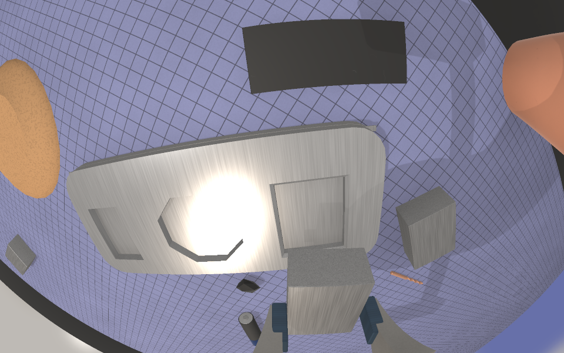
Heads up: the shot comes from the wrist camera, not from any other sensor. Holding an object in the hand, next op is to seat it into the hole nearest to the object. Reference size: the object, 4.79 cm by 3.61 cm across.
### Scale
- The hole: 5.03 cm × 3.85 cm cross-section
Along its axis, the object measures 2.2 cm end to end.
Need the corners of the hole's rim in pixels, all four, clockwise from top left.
(273, 187), (345, 178), (344, 247), (284, 255)
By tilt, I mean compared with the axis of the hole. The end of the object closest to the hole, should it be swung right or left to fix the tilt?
It should be swung left.
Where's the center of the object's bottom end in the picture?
(321, 279)
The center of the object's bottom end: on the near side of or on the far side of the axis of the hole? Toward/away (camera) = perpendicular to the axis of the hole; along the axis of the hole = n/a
Far side
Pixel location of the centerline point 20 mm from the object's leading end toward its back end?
(324, 311)
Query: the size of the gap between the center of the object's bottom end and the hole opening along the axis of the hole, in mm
29.4 mm
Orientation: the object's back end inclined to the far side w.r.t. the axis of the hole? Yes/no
Yes
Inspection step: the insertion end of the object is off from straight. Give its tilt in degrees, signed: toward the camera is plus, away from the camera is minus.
2°
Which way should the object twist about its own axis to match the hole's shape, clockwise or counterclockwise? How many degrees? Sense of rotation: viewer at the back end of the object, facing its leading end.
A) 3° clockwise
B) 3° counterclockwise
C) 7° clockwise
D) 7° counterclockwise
D
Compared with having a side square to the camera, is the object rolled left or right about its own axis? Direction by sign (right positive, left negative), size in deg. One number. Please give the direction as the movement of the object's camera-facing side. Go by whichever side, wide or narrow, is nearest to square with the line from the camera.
10
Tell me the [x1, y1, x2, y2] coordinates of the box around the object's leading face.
[286, 247, 364, 302]
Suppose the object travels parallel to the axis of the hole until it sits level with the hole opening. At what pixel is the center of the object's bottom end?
(314, 243)
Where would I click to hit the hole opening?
(312, 221)
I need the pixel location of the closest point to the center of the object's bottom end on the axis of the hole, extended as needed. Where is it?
(320, 257)
